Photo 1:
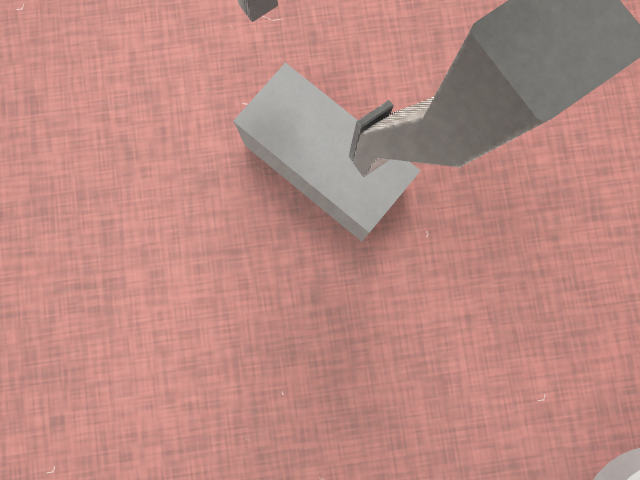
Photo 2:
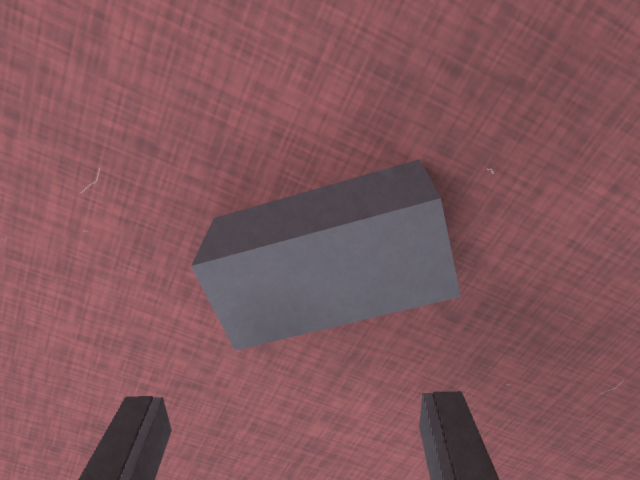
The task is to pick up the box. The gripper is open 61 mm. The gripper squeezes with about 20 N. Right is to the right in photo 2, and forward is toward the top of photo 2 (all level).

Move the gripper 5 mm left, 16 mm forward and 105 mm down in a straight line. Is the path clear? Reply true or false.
false
